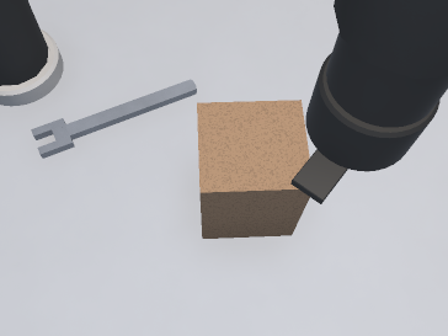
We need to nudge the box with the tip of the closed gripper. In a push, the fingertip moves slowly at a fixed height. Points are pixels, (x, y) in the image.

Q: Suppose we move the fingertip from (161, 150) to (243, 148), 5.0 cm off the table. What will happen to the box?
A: It slides, and turns clockwise by about 40° (seen from above).

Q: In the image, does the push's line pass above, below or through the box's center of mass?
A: Above it
